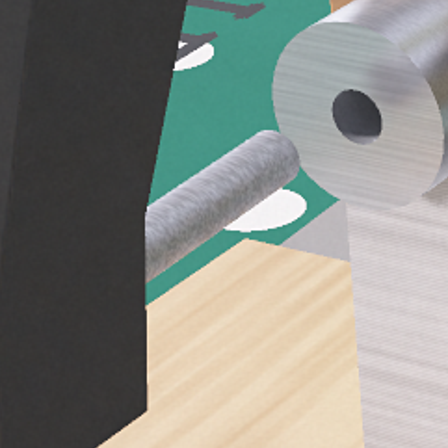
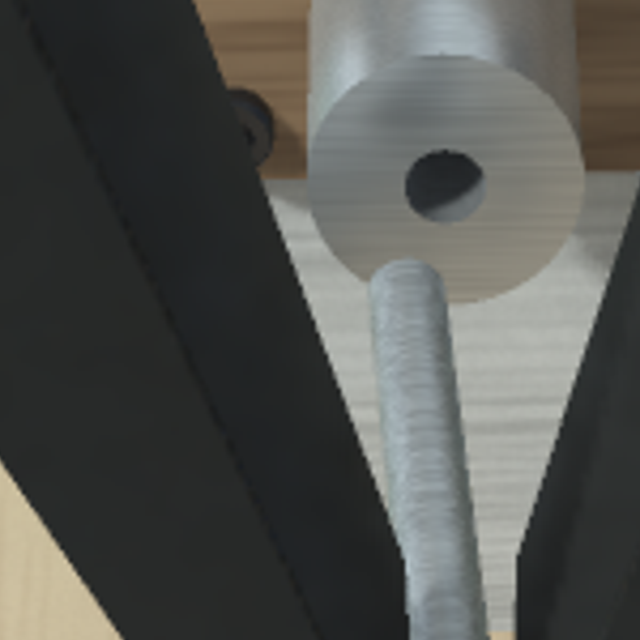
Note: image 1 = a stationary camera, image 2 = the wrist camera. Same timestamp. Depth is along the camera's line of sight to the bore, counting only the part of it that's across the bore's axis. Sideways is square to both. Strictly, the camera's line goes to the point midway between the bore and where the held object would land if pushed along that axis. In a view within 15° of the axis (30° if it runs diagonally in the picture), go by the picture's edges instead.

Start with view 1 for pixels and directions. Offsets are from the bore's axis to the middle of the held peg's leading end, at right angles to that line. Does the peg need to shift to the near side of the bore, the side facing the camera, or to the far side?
near

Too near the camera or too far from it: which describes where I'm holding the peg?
Too far from it.

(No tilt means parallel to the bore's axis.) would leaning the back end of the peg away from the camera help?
yes

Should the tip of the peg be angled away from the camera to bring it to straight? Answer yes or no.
no
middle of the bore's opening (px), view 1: [357, 117]
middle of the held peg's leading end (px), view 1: [276, 155]
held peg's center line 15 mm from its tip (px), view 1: [189, 215]
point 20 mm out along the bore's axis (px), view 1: [234, 196]
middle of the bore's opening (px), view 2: [445, 187]
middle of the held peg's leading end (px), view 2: [405, 290]
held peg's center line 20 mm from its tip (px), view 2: [429, 496]
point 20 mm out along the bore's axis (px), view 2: [449, 389]
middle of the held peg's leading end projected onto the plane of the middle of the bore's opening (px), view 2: [405, 198]
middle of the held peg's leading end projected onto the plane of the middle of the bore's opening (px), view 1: [332, 119]
